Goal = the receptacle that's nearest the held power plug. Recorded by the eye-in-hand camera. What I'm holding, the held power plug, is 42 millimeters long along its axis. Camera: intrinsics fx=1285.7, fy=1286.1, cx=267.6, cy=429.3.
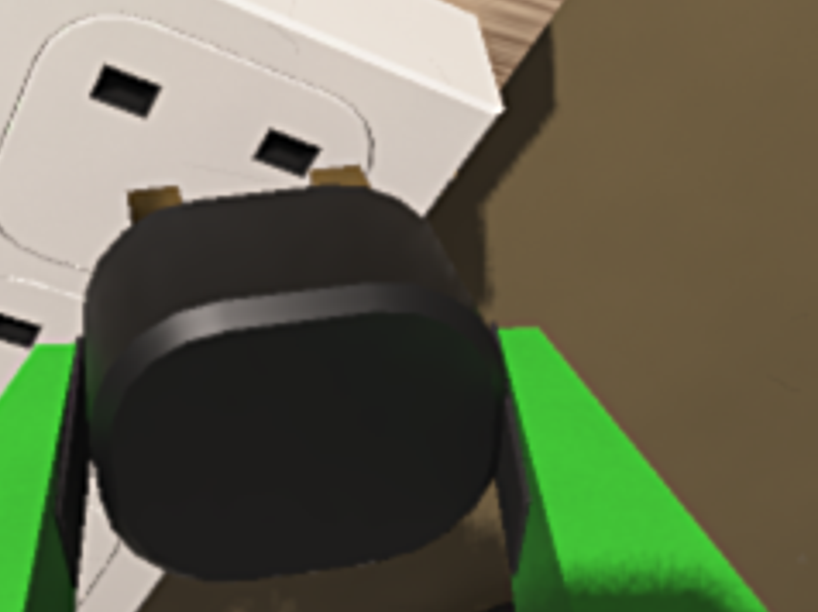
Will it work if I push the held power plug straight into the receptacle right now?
Not yet. Swing the held power plug's back end 6 degrees left and 13 degrees farther from the camera, pivoting on its leading end. Roll it 28 degrees clockwise, as seen from its back end. Shift the held power plug 8.7 mm left and 3.7 mm closer to the camera. Then guide it straight in.
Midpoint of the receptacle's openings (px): (177, 180)
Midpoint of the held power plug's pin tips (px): (249, 260)
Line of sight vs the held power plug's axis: 29 degrees
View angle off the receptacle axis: 37 degrees
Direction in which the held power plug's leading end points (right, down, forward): [-0.15, -0.57, 0.81]
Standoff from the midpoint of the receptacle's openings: 11.9 mm
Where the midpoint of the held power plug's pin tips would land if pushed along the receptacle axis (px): (245, 200)
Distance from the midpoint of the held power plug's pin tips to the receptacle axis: 9.5 mm
